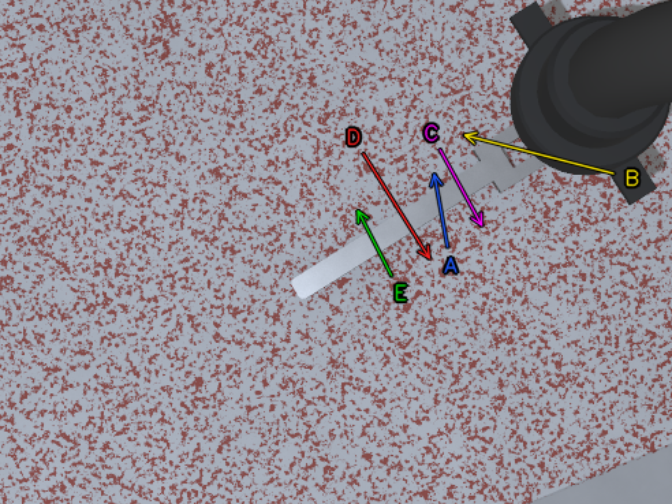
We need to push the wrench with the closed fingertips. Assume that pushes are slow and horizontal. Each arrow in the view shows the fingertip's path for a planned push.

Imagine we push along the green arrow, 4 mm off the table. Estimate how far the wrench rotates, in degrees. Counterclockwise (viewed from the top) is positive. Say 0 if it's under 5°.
-24
